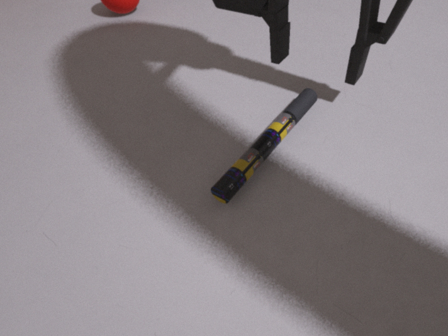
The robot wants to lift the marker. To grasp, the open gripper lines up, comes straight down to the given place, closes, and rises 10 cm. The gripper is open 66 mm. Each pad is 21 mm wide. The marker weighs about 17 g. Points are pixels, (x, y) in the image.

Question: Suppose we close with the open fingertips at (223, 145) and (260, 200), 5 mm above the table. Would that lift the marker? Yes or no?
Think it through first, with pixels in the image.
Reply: Way in: clear.
The fingers overlap it by 12 mm from their tips.
Width at the pads: 28 mm
Once gripped, the pads press on it head-on.
Weight: about 17 g
Center of mass: (271, 138), 43 mm horizontally from the middle of where it's gripped
The pads can hold that.
Answer: Yes
